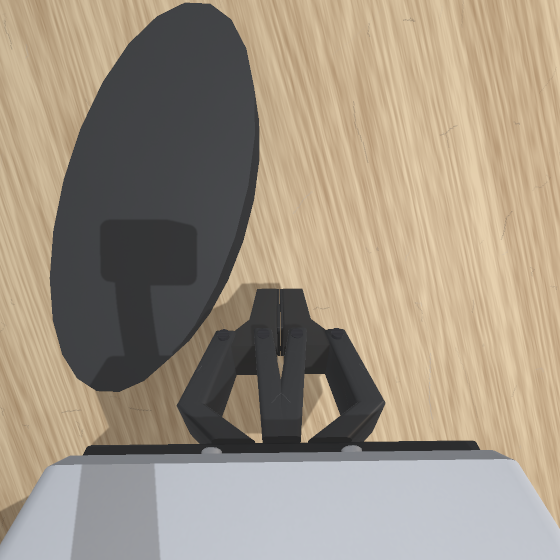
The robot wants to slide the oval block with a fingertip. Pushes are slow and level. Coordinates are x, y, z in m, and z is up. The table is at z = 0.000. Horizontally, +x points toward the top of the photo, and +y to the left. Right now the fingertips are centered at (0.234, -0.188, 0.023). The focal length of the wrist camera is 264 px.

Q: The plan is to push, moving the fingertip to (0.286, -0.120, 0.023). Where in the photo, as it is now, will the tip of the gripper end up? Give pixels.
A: (137, 195)

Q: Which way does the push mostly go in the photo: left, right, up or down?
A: left

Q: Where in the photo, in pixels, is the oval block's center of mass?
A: (163, 213)

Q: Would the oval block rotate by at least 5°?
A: No.

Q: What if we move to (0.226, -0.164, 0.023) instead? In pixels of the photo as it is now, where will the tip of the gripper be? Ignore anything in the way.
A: (232, 318)
